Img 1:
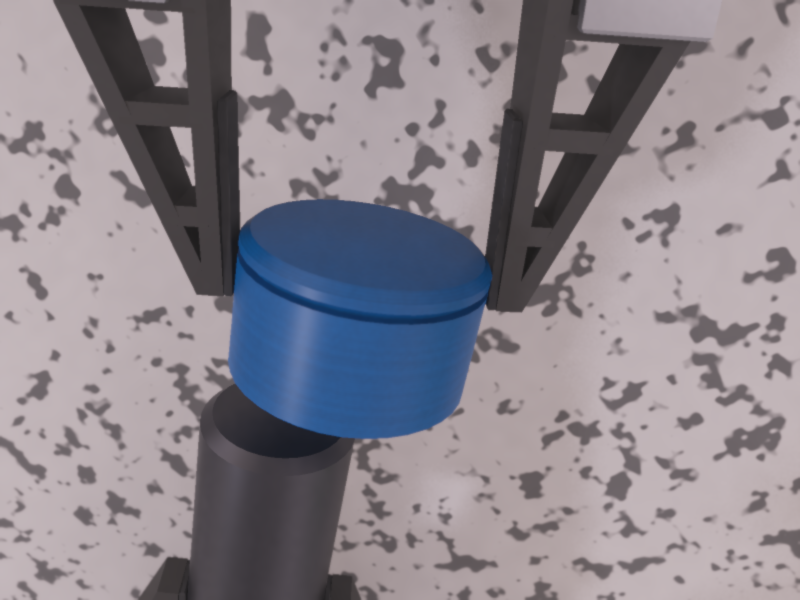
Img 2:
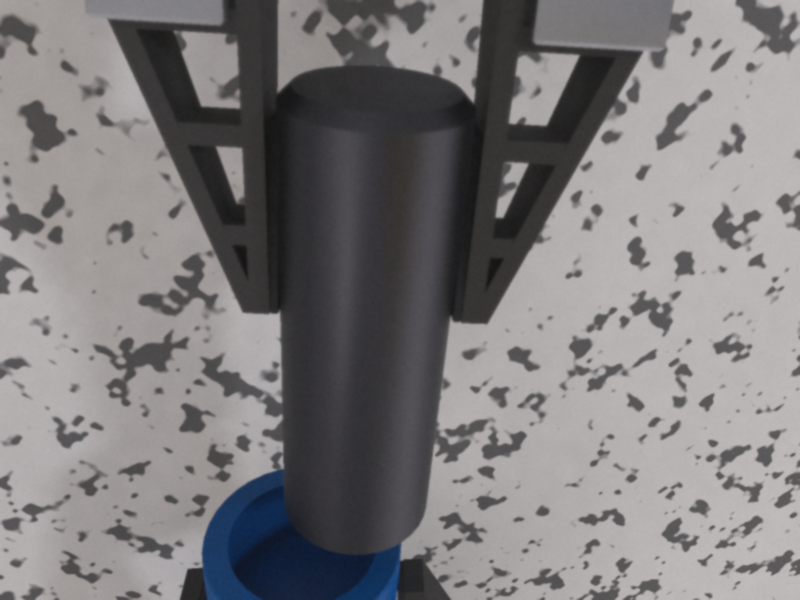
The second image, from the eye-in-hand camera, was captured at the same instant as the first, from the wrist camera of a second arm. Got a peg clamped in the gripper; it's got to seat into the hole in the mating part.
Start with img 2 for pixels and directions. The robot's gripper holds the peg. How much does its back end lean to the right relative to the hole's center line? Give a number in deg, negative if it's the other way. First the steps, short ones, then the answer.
Tip at [355, 502]
50 mm back along its center line: [367, 283]
If it were straight, that would be at [365, 290]
The difference has a component of 1.9 px to the right
At about 6.3 px/mm, that's 1.9 / 6.3 = 0.3 mm
Its back end leans asin(0.3 / 50) = 0° that way
Answer: 0
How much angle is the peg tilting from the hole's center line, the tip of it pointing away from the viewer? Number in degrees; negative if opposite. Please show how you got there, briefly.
Tip at [355, 502]
50 mm back along its center line: [367, 283]
If it were straight, that would be at [365, 290]
The difference has a component of 6.9 px away from the viewer
At about 3.44 px/mm, that's 6.9 / 3.44 = 2.0 mm
Its back end leans asin(2.0 / 50) = 2° that way, so its tip points toward the viewer
Answer: -2
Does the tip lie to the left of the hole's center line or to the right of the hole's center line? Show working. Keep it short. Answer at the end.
Tip at [355, 502], hole at [303, 539]
Gap along the axis ≈ 11.3 mm
Pushed straight in, it lands at [353, 539]
Its miss has a component of 50.6 px to the right
Scale that way ≈ 4.9 px/mm
Offset = 50.6 / 4.9 = 10.3 mm
Answer: right
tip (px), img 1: [280, 413]
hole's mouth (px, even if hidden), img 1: [347, 368]
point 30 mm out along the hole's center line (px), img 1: [324, 502]
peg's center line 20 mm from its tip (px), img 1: [269, 497]
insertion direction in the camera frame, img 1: [0.17, -0.89, -0.41]
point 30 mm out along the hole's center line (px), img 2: [301, 432]
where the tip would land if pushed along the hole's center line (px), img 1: [287, 359]
